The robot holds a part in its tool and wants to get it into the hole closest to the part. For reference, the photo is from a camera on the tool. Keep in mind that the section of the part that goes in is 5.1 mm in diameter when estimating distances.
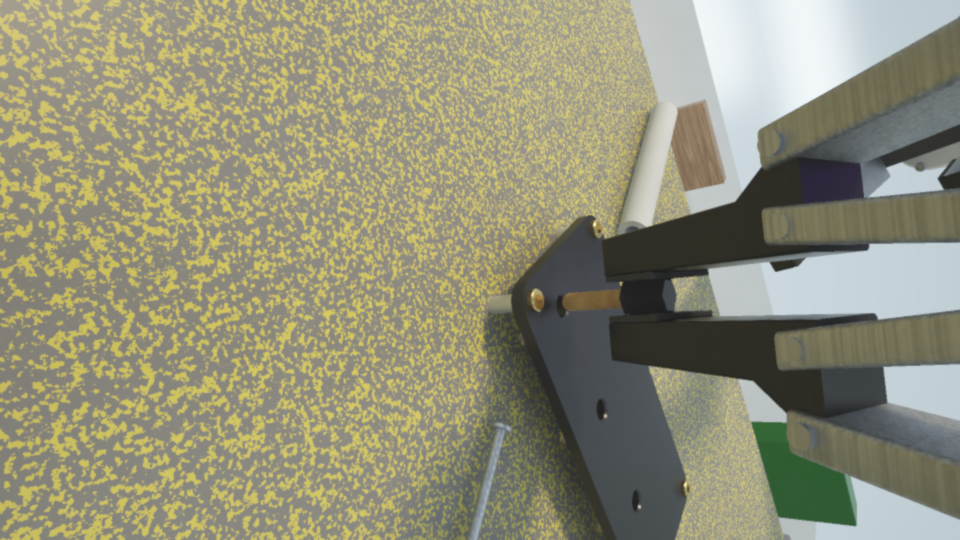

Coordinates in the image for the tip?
(563, 302)

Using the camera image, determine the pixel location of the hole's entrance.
(562, 306)

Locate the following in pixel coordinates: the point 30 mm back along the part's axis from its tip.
(663, 295)

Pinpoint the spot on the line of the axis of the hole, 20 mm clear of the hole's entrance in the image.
(627, 299)

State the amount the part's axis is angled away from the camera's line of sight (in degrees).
57°

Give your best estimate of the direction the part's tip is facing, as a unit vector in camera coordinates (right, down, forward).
[-0.75, 0.09, 0.66]

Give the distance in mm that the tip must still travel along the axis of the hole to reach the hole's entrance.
2 mm

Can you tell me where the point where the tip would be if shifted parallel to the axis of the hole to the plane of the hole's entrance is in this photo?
(558, 303)

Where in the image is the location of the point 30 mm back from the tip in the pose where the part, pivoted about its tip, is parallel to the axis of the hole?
(666, 291)

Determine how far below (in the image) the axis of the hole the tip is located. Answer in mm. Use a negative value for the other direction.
-1

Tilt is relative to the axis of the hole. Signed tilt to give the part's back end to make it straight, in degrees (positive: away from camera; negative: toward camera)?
+4°

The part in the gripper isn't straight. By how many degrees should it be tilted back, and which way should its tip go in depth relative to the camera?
4°, tip toward the camera

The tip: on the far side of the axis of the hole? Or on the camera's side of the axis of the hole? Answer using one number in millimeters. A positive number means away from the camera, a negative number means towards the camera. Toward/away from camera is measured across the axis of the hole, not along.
-2

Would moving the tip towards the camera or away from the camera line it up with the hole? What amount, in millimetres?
away, 2 mm

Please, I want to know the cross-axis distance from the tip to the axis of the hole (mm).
3 mm
